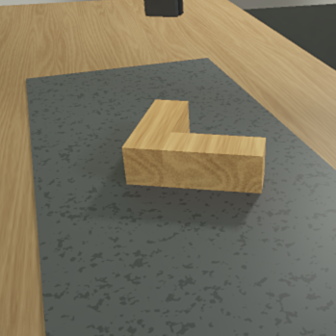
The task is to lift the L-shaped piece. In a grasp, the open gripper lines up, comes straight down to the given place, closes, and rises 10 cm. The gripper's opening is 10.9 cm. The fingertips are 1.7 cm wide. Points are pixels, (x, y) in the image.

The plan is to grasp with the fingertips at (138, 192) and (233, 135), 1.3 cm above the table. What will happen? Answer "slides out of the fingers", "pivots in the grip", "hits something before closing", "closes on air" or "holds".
holds
